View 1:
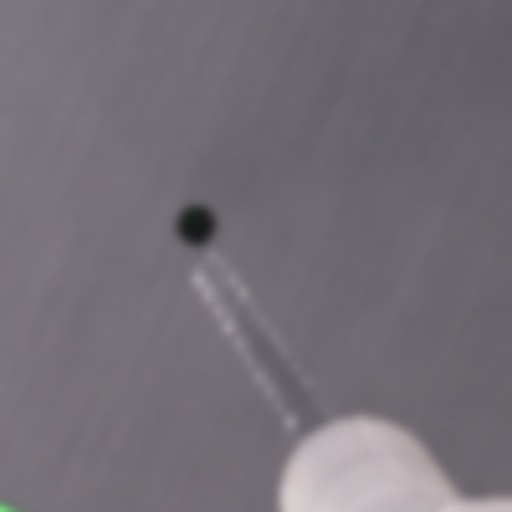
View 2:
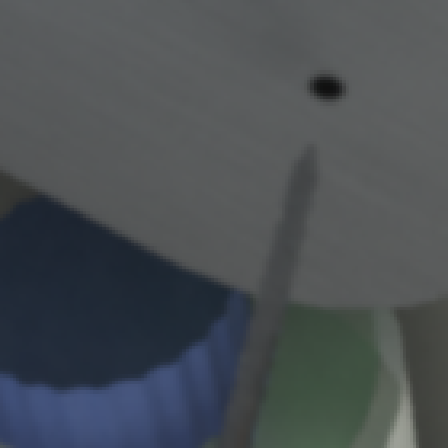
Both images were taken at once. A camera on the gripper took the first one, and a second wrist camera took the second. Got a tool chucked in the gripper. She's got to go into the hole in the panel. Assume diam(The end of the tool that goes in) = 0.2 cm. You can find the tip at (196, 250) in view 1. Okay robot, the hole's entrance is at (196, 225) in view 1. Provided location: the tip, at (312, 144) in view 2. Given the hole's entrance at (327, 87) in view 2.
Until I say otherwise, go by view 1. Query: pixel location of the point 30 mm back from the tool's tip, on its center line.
(344, 472)

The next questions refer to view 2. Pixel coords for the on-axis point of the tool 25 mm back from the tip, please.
(240, 427)

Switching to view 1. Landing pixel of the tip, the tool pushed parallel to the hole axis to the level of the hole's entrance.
(178, 224)

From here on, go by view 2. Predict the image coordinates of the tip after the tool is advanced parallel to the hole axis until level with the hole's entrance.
(324, 98)

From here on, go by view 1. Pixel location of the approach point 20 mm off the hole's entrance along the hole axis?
(285, 352)

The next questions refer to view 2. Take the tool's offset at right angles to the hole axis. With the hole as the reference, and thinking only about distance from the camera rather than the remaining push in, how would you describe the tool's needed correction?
Closer to the camera

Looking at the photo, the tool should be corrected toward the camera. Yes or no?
Yes
